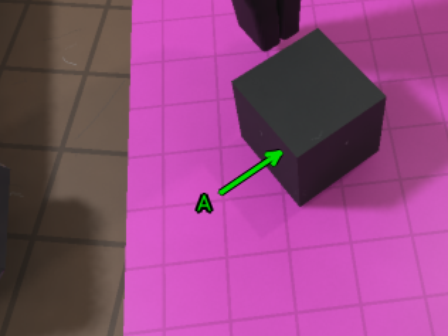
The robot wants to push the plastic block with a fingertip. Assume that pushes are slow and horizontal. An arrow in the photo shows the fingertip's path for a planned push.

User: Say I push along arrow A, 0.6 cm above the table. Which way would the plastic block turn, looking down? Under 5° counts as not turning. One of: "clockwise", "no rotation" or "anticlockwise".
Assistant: no rotation
